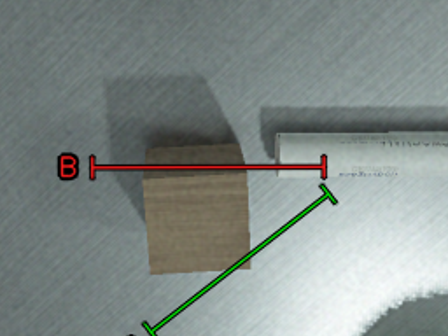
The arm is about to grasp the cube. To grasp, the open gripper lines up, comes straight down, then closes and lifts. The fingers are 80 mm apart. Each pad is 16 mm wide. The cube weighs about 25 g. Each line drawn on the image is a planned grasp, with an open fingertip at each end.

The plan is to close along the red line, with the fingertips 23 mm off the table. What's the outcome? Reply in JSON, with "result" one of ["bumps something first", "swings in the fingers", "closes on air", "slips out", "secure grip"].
{"result": "secure grip"}
